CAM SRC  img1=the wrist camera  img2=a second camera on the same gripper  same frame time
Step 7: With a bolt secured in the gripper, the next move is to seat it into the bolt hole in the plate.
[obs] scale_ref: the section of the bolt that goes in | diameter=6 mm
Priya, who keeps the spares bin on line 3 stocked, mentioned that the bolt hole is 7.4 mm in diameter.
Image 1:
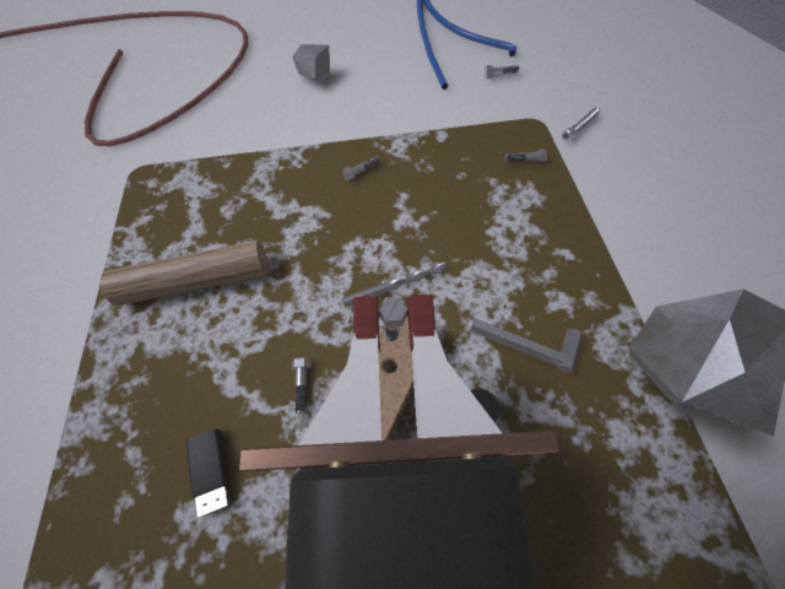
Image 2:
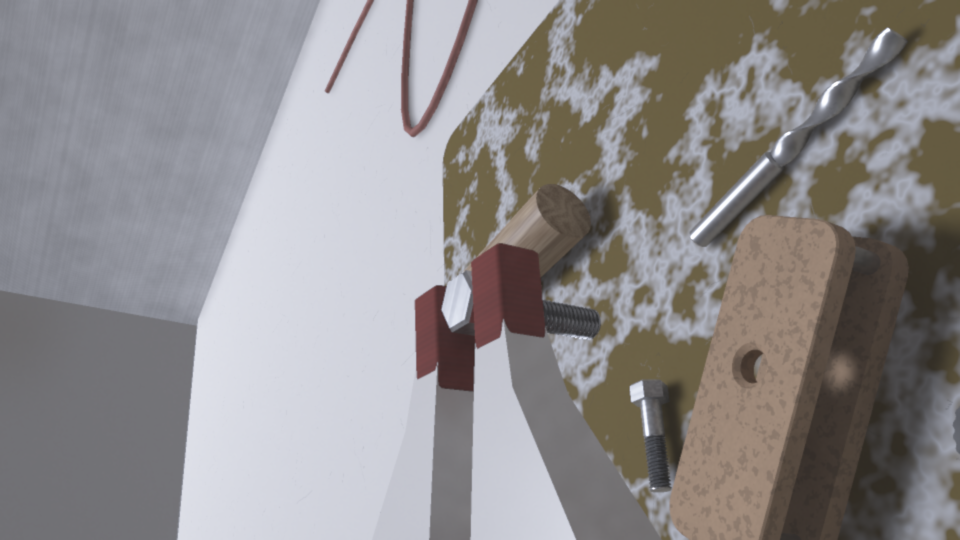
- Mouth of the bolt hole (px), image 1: x=390, y=365
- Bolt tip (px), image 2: x=591, y=324

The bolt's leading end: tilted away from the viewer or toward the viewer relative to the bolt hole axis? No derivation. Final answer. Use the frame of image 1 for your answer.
Away

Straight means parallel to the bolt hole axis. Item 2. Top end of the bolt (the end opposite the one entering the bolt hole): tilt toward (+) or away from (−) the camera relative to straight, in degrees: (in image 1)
5°

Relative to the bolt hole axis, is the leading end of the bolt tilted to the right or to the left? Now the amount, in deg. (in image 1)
3° left
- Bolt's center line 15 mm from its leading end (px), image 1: x=392, y=323

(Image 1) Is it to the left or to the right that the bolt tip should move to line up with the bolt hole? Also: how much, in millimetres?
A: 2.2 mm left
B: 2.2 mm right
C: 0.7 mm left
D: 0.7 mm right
A

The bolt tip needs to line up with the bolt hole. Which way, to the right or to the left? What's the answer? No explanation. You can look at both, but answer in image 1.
Left
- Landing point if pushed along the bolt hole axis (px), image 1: x=394, y=365
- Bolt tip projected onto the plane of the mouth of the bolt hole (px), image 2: x=757, y=362
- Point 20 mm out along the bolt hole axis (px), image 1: x=388, y=353
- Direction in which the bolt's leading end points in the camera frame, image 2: [0.84, 0.17, 0.52]
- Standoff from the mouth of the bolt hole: 44.1 mm
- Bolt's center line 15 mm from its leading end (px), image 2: x=527, y=313
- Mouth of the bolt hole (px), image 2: x=749, y=365
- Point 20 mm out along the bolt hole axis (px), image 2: x=679, y=349
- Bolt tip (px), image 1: x=391, y=334

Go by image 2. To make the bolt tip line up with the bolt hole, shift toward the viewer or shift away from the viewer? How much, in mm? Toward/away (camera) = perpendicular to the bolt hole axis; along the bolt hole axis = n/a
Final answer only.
2.0 mm away

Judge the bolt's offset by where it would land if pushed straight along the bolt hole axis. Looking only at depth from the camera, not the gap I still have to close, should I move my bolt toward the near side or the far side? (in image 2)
Toward the far side.
